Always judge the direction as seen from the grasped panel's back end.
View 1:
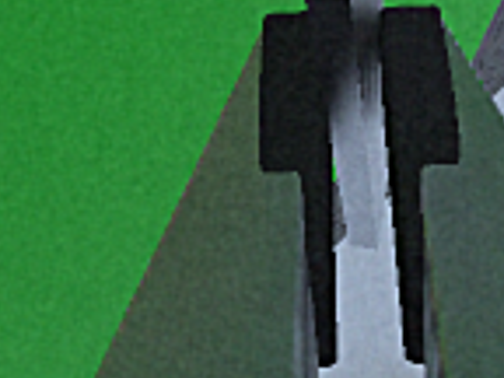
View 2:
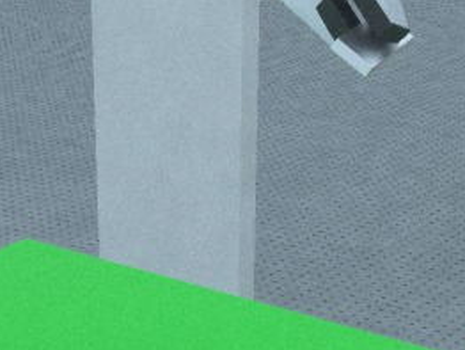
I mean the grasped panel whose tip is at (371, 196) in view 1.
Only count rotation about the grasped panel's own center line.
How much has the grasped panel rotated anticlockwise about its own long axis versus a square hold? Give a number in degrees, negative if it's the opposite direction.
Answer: -12
